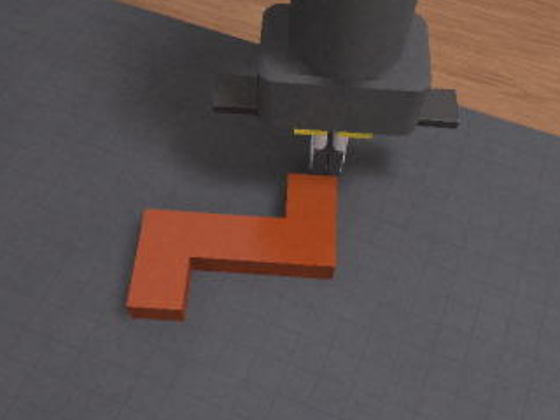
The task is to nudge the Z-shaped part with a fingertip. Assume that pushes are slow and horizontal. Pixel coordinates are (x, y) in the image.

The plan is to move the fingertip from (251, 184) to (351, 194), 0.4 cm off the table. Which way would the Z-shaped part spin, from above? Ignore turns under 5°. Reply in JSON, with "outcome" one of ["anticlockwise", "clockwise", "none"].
{"outcome": "clockwise"}
